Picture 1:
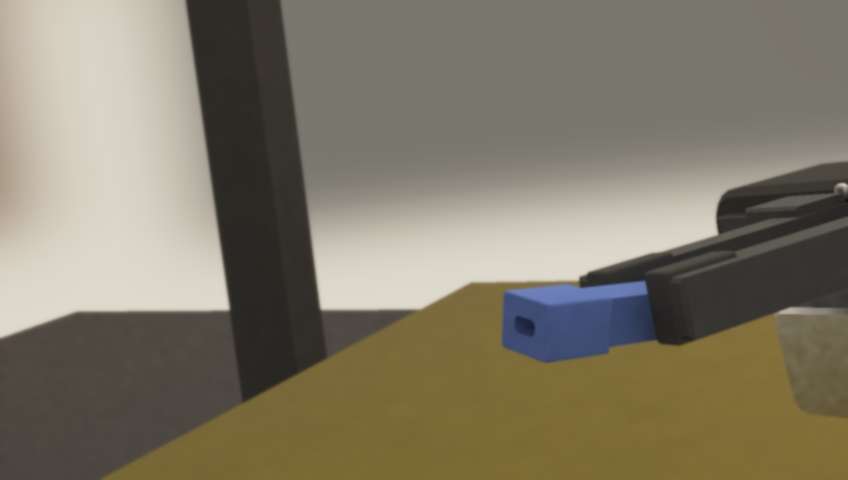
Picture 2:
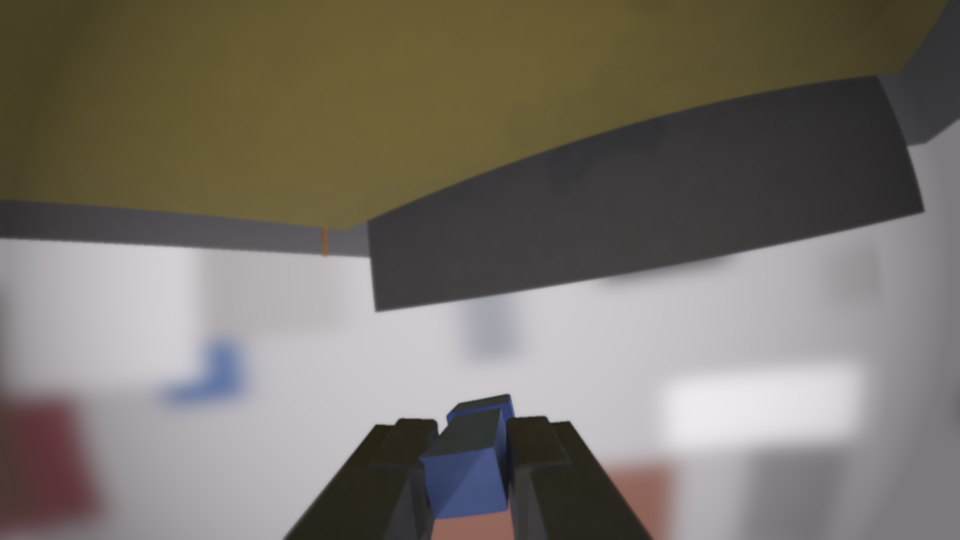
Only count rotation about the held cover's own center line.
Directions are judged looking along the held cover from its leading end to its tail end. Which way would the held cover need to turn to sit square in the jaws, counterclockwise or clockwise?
Counterclockwise
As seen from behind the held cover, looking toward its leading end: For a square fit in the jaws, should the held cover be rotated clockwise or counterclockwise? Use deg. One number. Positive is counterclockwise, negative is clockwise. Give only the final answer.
-10.4
